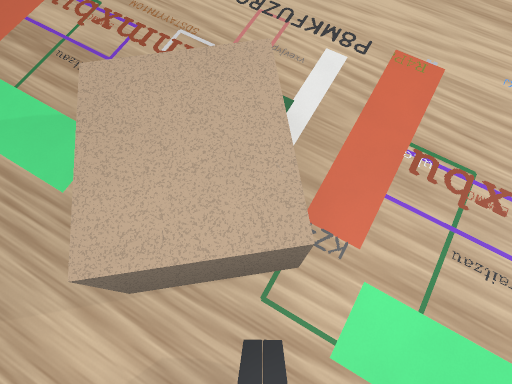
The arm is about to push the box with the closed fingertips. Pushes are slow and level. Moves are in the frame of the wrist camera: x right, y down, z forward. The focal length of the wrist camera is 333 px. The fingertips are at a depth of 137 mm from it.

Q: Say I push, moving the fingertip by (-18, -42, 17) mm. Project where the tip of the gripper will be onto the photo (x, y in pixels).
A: (223, 242)

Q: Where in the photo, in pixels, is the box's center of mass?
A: (196, 172)

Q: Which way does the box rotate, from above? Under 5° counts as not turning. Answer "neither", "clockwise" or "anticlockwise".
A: neither

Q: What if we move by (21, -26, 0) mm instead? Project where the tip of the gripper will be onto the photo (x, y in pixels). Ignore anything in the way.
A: (314, 288)

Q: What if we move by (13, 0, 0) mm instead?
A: (294, 350)
